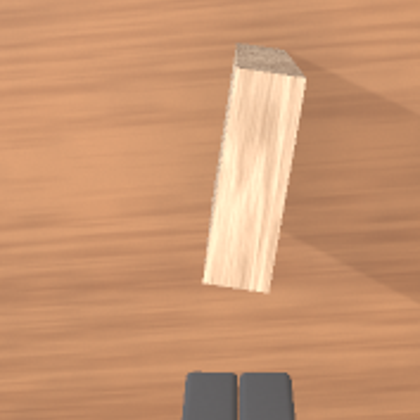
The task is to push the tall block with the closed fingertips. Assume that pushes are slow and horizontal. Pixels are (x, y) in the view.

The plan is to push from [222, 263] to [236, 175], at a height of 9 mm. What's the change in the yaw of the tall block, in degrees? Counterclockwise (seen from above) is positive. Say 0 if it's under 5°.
0

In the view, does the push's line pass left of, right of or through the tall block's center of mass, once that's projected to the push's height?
Through it

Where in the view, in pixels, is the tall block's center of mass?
[250, 148]

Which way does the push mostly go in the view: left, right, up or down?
up
